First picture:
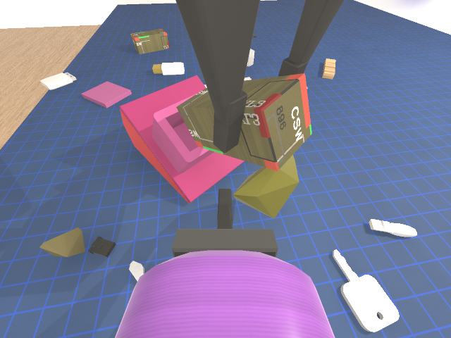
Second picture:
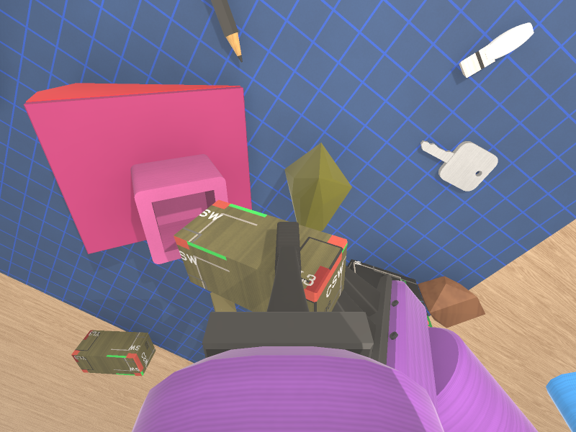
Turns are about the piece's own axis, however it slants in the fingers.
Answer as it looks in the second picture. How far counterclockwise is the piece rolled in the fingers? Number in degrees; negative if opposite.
7

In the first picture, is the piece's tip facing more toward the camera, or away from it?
Away
